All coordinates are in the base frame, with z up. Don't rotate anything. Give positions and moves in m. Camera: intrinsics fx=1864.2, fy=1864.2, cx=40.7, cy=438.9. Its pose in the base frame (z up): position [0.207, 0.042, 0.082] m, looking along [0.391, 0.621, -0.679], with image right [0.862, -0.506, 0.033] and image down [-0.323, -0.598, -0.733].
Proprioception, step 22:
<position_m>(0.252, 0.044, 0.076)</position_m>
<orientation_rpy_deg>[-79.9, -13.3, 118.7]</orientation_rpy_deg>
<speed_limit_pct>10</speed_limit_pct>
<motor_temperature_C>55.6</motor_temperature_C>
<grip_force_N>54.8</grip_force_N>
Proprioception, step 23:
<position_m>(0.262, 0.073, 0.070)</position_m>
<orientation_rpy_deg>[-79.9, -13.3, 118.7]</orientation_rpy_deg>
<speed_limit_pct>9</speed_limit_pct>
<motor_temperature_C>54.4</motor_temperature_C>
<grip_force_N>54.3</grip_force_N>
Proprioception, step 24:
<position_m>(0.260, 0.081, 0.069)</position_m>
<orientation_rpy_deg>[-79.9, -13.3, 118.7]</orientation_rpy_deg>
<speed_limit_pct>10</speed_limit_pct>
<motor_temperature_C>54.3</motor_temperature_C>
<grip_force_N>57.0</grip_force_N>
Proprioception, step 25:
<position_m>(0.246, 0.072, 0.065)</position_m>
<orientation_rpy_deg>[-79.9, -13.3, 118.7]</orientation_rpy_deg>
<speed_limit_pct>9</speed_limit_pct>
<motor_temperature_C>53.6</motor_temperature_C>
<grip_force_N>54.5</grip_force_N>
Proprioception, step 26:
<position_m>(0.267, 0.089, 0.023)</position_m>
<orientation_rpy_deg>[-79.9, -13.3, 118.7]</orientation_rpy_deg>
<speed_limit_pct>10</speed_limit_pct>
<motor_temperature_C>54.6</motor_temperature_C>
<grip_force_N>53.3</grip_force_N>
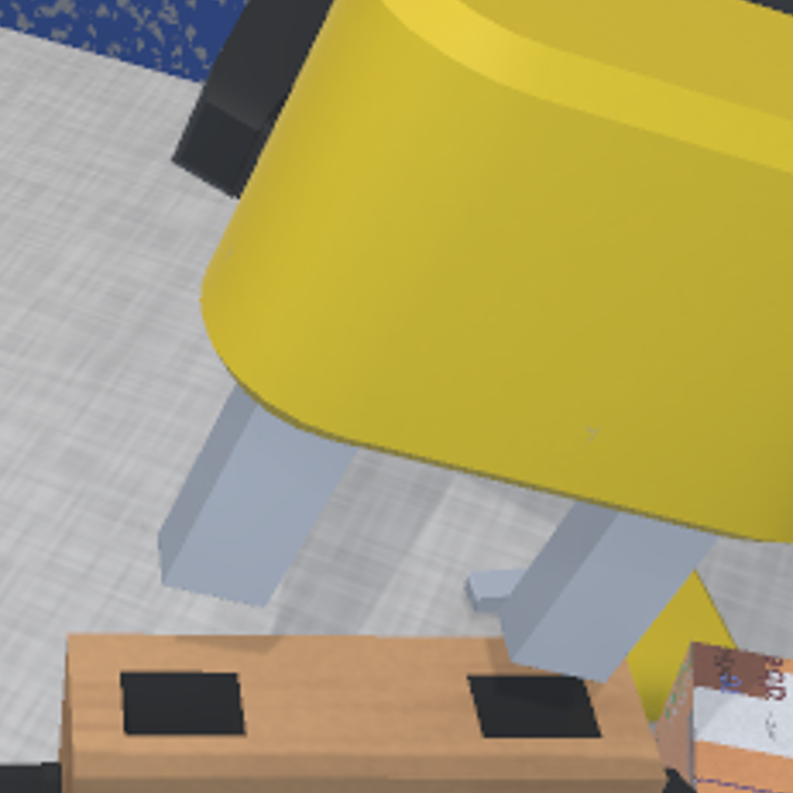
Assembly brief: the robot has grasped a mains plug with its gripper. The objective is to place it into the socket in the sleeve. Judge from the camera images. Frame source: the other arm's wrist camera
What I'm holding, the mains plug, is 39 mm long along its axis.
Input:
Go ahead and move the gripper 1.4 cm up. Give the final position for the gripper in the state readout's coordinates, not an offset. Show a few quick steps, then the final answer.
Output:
Now at (0.267, 0.089, 0.023)
Move by (0.000, 0.000, 0.014)
x: 0.267 + 0.000 = 0.267
y: 0.089 + 0.000 = 0.089
z: 0.023 + 0.014 = 0.037
Answer: (0.267, 0.089, 0.037)
